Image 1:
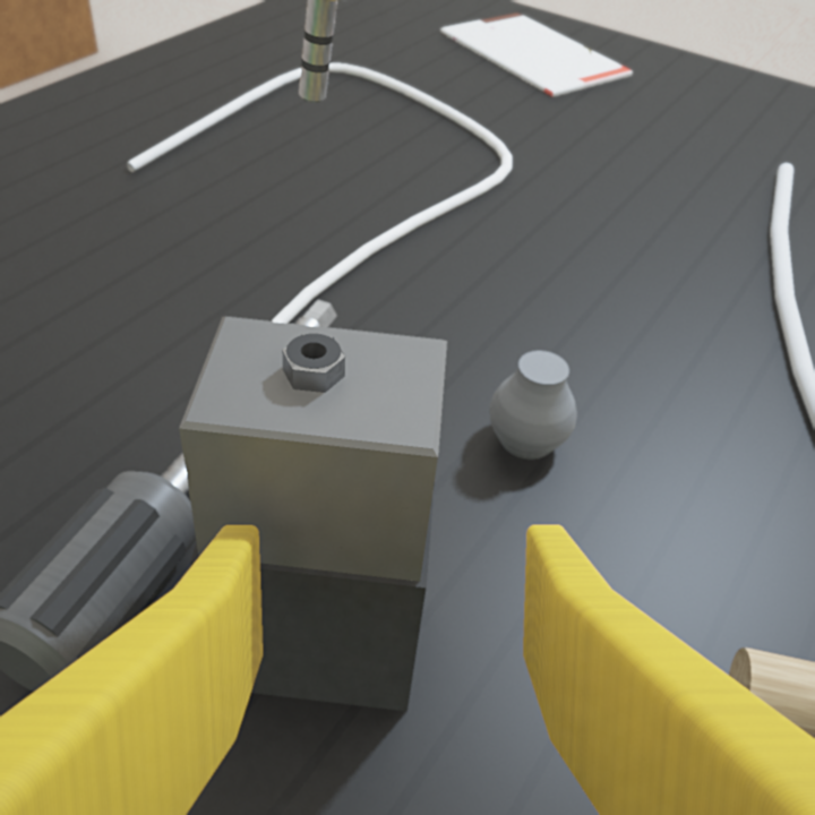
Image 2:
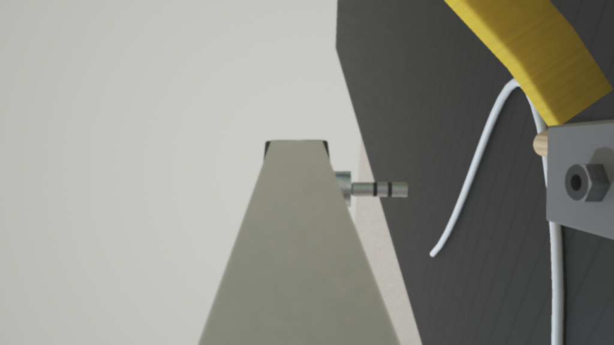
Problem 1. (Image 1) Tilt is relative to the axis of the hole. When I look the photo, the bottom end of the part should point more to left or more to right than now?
right

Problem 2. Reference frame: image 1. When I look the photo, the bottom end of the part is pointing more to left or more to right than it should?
left

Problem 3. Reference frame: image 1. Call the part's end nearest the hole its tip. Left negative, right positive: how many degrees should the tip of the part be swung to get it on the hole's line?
6°

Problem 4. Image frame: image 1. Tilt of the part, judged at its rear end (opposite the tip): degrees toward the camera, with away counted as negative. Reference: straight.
2°

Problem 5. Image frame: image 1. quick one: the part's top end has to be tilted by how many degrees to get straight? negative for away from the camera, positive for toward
-2°

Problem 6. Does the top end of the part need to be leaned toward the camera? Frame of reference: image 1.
No

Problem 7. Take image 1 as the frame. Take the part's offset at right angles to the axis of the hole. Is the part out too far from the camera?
Yes
